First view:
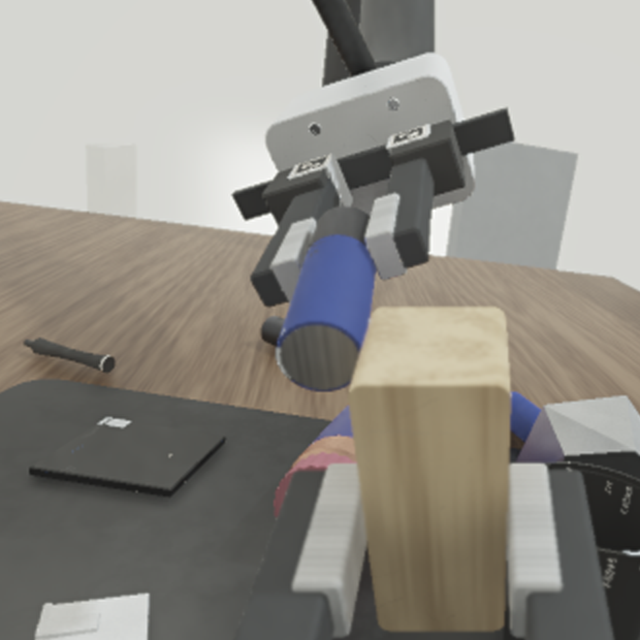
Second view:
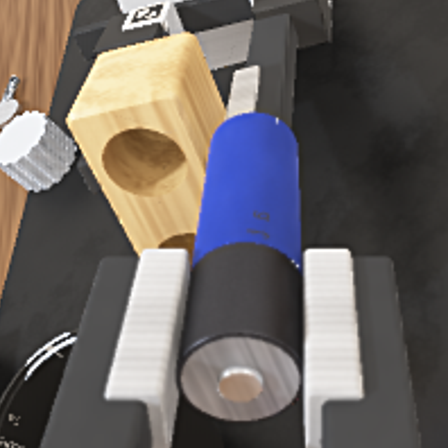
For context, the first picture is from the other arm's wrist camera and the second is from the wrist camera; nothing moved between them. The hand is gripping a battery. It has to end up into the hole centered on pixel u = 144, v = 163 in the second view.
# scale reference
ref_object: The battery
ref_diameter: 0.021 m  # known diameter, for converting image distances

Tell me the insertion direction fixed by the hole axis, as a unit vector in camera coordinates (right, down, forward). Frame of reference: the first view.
[0.00, 0.54, -0.84]
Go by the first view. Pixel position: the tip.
(319, 358)
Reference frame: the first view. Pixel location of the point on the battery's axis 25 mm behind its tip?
(331, 305)
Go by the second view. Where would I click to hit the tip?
(254, 149)
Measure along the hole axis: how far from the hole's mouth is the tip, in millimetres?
5.4 mm
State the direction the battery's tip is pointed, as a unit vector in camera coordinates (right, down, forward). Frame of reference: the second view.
[-0.02, -0.50, 0.87]
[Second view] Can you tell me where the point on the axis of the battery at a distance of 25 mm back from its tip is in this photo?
(250, 212)
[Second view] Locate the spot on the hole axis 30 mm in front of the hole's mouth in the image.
(117, 245)
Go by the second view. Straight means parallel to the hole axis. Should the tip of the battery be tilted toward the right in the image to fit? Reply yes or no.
yes
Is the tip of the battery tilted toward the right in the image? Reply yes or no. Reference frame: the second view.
no
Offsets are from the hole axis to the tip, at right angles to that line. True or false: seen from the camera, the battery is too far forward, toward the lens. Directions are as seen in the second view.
True
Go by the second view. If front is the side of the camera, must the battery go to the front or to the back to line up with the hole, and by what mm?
To the back, 15.8 mm.
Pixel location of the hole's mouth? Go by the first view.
(442, 373)
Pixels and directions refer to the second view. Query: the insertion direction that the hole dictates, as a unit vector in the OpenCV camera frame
[0.03, -0.56, 0.83]
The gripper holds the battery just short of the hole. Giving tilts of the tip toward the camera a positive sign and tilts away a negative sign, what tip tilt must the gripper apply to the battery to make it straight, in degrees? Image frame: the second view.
+5°
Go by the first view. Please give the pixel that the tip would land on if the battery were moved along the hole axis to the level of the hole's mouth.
(315, 370)
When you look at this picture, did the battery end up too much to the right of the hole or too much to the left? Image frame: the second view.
right
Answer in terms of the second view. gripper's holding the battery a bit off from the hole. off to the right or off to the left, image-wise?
to the right
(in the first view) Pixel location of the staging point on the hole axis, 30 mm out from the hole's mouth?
(447, 313)
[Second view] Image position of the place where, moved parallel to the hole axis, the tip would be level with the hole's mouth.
(255, 136)
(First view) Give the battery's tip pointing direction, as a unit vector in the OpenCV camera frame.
[0.07, 0.58, -0.81]
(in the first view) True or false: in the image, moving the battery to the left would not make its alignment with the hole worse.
False
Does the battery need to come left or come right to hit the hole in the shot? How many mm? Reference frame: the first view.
Right, 28.7 mm
